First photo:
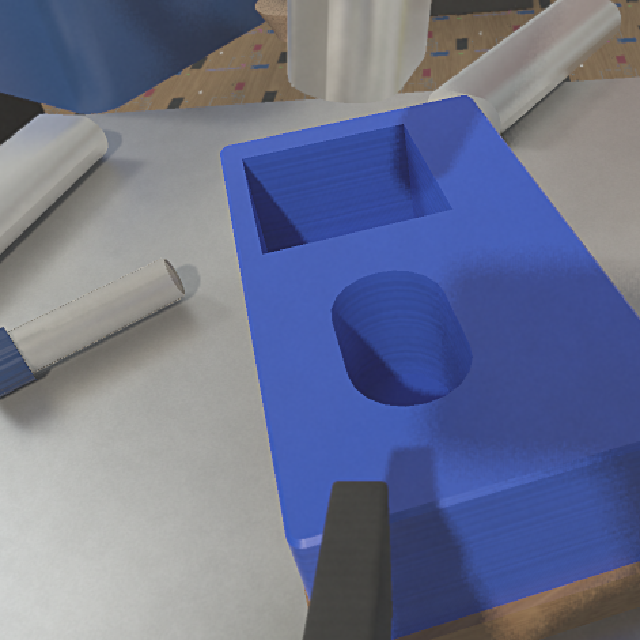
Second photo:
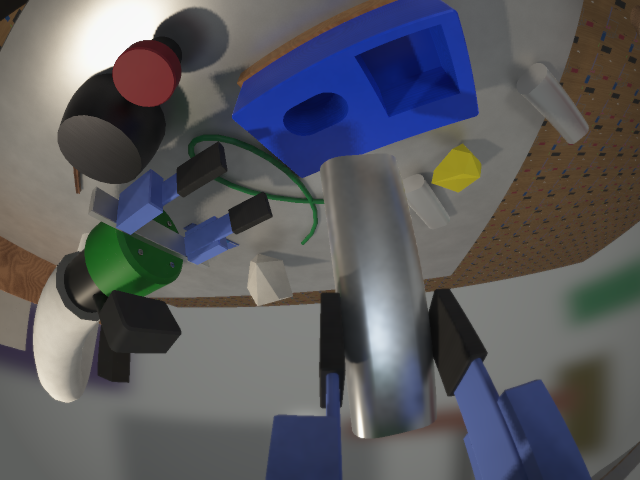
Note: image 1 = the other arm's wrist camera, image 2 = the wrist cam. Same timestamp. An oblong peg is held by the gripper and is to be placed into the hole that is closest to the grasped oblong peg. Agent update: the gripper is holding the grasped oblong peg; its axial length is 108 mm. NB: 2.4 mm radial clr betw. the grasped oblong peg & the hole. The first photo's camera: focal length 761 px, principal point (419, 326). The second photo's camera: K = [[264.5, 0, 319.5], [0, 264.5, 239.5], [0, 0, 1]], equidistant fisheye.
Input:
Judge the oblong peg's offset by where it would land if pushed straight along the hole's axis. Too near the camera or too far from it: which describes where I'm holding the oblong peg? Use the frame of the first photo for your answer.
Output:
Too far from it.
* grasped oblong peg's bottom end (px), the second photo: (359, 166)
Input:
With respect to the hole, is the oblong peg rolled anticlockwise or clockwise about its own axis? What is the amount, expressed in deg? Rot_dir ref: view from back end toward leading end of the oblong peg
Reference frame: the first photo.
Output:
31° clockwise
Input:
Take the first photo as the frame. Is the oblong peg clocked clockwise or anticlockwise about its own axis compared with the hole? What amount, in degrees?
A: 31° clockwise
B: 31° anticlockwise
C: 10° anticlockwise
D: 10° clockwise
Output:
A
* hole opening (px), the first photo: (398, 332)
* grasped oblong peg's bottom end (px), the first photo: (360, 62)
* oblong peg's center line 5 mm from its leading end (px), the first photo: (361, 33)
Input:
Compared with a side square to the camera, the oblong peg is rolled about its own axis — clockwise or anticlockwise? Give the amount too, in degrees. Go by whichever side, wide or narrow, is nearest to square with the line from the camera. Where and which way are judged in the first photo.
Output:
17° clockwise
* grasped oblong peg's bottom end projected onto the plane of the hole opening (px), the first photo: (390, 269)
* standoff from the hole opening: 0.0456 m
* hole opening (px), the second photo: (315, 115)
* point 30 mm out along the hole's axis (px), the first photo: (379, 201)
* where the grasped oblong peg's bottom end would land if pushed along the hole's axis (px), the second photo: (349, 104)
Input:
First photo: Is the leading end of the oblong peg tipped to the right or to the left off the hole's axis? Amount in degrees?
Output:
11° left
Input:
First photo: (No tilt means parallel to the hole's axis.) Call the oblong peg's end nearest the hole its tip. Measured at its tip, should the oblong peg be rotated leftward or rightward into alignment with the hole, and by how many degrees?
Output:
Rightward, 11°
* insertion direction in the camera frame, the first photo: [0.09, 0.73, 0.68]
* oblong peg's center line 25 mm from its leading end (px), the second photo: (369, 220)
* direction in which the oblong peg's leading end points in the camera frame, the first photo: [-0.11, 0.76, 0.64]
